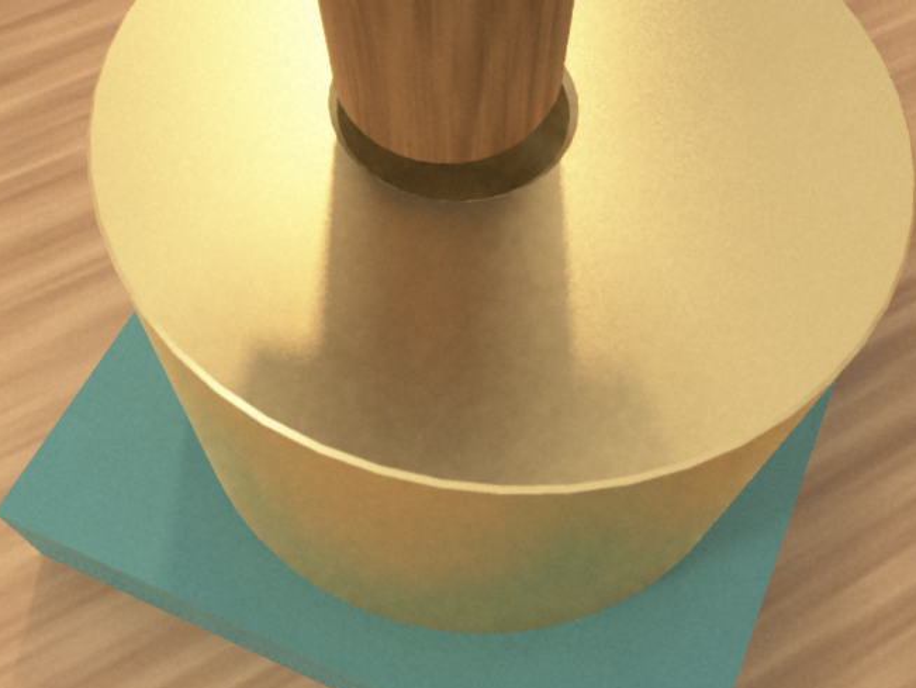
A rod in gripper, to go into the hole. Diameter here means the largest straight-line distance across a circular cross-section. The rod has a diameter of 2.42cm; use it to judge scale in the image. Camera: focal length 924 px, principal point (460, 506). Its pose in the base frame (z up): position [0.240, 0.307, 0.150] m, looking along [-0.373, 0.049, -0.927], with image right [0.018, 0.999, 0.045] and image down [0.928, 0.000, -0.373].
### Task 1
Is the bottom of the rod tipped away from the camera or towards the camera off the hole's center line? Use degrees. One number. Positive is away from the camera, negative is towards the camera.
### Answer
9
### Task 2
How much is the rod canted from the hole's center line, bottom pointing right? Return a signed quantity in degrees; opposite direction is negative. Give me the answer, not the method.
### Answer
2
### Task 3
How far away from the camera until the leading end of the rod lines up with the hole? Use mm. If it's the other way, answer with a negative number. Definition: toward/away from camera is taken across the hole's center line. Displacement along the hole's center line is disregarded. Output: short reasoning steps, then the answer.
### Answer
Bottom at (447, 73), hole at (454, 101)
Gap along the axis ≈ 4.1 mm
Pushed straight in, it lands at (446, 103)
Its miss has a component of 2.9 px towards the camera
Scale that way ≈ 6.95 px/mm
Offset = 2.9 / 6.95 = 0.4 mm
So: 0.4
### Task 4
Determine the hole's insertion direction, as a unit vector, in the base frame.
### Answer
[0.00, 0.00, -1.00]
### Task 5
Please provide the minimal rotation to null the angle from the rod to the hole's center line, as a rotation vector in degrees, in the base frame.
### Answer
[-3, -9, 0]
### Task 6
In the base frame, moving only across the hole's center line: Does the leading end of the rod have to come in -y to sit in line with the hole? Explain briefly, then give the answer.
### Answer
Move right ≈ 0.8 mm, along [0.05, 1.00, 0.00]
Move away from the camera ≈ 0.4 mm, along [-1.00, 0.05, 0.00]
y: 0.8 × 1.0 + 0.4 × 0.05 = 0.8 mm
So: no
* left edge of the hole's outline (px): (336, 94)
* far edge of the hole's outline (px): (457, 15)
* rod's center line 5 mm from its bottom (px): (447, 39)
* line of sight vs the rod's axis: 38 degrees
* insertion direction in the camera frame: [-0.05, 0.37, 0.93]
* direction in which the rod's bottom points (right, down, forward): [0.00, 0.23, 0.97]
